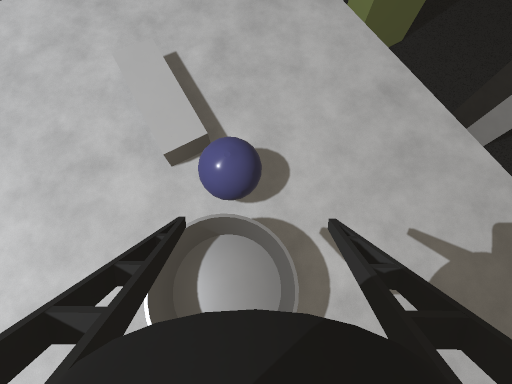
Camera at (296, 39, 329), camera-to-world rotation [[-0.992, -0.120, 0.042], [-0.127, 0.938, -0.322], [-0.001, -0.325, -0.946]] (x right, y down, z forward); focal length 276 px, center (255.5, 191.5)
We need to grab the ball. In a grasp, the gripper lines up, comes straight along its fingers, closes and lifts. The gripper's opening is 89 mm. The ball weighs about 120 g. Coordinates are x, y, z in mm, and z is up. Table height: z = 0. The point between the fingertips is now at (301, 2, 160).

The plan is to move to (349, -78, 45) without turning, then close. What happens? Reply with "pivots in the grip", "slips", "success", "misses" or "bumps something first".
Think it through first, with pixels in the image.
Open fingertips: (183, 169) and (262, 170)
Their height above the table: 45 mm
Way in: clear.
The fingers overlap it by 26 mm from their tips.
Width at the pads: 68 mm
Once gripped, the pads press on it about 15° from head-on.
Weight: about 120 g
Center of mass: (230, 168)
The pads can hold that.
Answer: success
